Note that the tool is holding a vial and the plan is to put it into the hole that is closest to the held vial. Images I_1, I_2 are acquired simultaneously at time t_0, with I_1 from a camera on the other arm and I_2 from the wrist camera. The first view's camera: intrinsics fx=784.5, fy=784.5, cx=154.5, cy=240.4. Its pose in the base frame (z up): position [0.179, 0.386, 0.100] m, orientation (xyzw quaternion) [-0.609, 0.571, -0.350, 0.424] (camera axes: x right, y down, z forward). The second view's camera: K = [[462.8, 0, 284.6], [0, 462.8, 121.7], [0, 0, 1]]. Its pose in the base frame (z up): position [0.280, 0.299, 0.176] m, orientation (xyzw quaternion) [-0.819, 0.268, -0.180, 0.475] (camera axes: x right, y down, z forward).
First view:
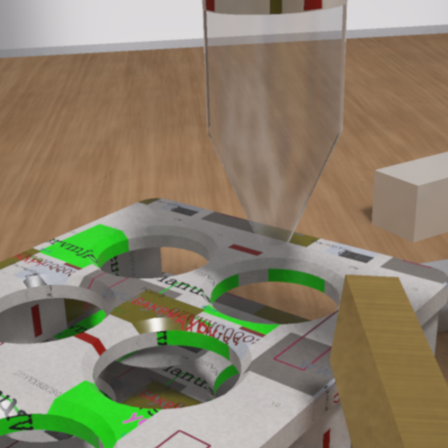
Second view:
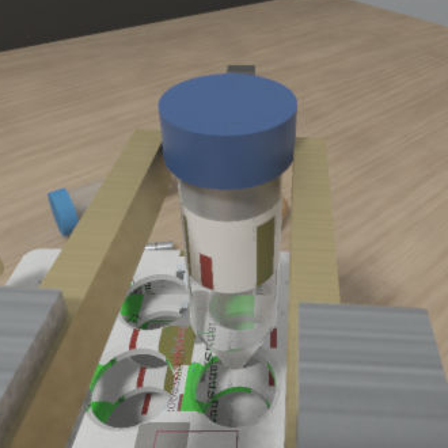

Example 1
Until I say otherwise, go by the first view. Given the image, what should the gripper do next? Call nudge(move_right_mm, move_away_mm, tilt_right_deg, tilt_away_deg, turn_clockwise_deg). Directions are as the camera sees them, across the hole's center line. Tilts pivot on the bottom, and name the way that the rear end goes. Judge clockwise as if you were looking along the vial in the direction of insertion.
nudge(0.1, 0.0, 0, 0, 0)
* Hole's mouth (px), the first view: (274, 288)
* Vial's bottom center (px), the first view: (273, 239)
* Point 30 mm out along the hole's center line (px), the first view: (274, 152)
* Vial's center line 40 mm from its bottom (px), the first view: (273, 42)
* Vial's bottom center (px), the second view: (235, 360)
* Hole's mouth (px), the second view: (236, 381)
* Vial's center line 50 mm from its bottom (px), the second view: (232, 246)
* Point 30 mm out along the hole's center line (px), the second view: (235, 322)
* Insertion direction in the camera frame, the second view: [-0.04, 0.87, 0.48]
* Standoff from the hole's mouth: 11.3 mm
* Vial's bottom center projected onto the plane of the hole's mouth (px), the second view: (236, 381)
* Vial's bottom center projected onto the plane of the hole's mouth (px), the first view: (273, 288)
